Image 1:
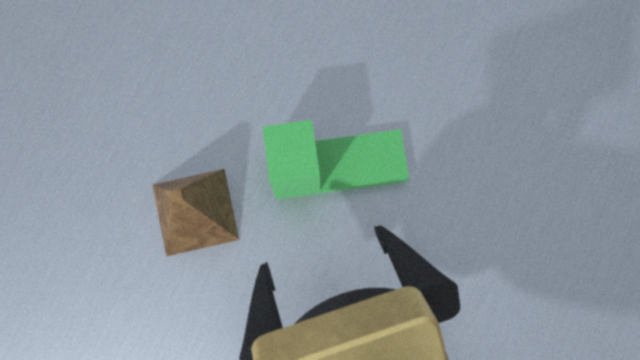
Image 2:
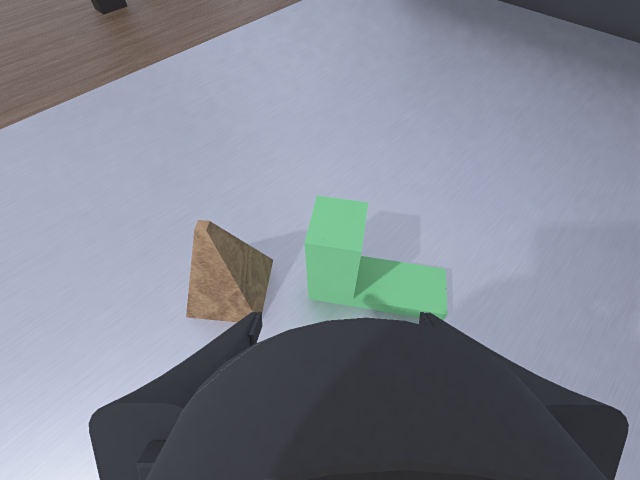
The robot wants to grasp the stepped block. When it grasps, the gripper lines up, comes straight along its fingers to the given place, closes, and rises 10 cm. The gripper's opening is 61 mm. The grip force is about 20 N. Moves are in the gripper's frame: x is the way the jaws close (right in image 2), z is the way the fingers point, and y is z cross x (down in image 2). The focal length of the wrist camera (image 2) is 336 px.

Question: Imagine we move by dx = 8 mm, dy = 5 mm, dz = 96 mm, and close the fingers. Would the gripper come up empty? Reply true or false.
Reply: false

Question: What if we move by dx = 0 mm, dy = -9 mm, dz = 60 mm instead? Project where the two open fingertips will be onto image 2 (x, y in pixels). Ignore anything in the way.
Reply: (280, 250) and (390, 250)

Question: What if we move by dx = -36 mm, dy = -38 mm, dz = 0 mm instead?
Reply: (158, 223) and (327, 223)

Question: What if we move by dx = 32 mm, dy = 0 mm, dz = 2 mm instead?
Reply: (344, 316) and (499, 317)

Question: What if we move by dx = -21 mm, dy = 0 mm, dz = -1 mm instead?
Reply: (208, 319) and (365, 319)
